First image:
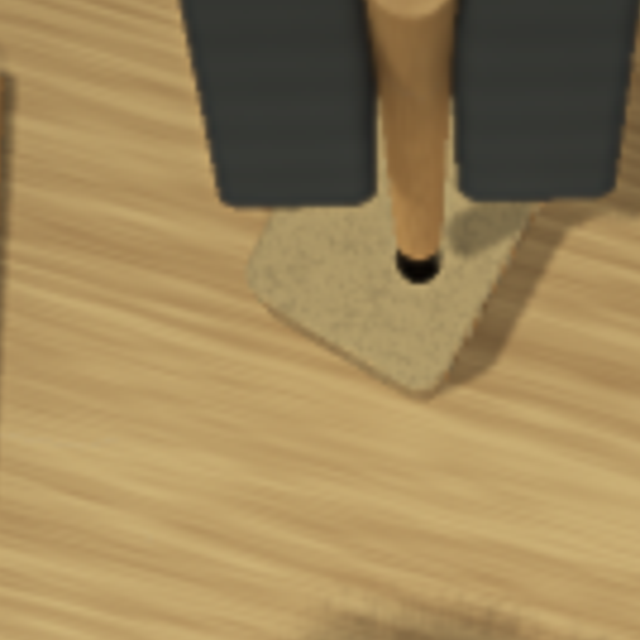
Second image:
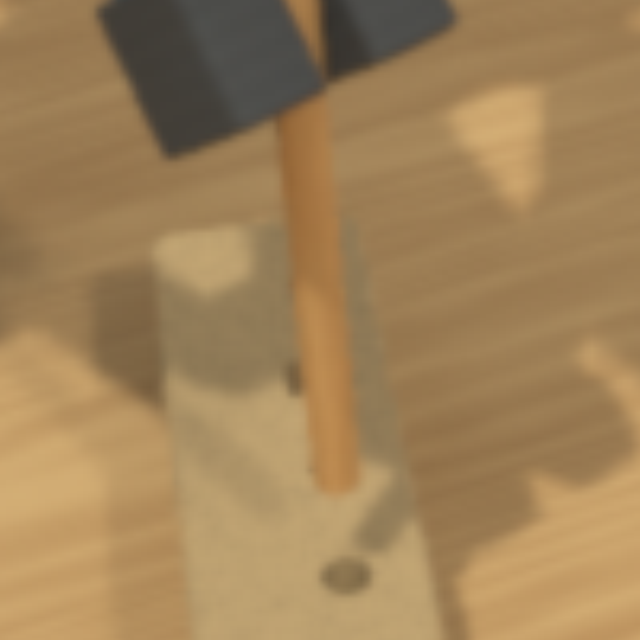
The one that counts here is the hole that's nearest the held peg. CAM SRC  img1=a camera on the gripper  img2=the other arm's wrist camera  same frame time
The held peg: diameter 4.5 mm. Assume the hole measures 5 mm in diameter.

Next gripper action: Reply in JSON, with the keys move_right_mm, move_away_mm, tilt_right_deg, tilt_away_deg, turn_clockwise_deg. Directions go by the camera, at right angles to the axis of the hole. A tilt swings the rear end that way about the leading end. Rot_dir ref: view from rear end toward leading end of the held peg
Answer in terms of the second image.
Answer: {"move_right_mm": -0.1, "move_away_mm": 0.1, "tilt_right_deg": 0, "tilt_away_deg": 0, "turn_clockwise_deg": 0}
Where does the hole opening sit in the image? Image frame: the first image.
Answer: (418, 258)
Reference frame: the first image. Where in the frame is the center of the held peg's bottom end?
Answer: (418, 234)
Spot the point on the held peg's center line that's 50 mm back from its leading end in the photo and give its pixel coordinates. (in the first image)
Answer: (412, 44)
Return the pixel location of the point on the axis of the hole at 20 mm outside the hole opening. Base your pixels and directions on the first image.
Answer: (417, 215)
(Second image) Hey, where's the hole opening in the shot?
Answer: (346, 575)
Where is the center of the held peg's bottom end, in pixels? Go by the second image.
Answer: (337, 479)
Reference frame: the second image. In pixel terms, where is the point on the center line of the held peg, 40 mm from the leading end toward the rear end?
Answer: (302, 129)
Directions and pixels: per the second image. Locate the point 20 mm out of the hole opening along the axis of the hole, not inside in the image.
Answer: (330, 421)
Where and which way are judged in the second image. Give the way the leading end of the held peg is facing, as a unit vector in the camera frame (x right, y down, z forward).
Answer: [0.02, 0.83, 0.55]
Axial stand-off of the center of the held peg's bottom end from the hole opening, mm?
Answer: 12.9 mm
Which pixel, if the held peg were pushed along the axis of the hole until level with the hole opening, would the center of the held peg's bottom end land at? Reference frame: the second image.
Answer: (347, 576)
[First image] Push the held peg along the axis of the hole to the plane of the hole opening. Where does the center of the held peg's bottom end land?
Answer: (419, 259)
